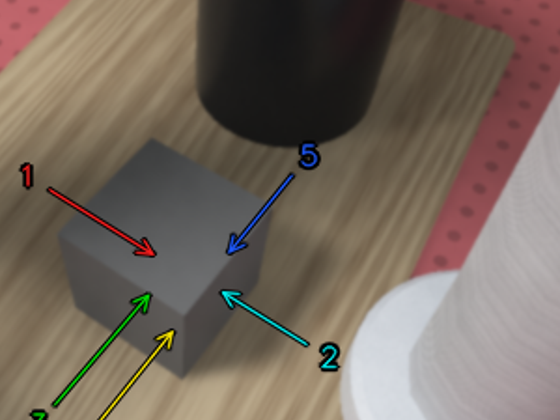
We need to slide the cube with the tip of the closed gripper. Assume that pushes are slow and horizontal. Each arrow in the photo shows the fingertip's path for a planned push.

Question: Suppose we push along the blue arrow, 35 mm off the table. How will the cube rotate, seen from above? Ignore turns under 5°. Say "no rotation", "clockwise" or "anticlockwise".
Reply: clockwise

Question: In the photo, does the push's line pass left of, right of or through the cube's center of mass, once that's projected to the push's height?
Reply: Right of it

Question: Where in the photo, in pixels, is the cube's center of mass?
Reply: (167, 260)

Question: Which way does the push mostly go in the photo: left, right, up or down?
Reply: down
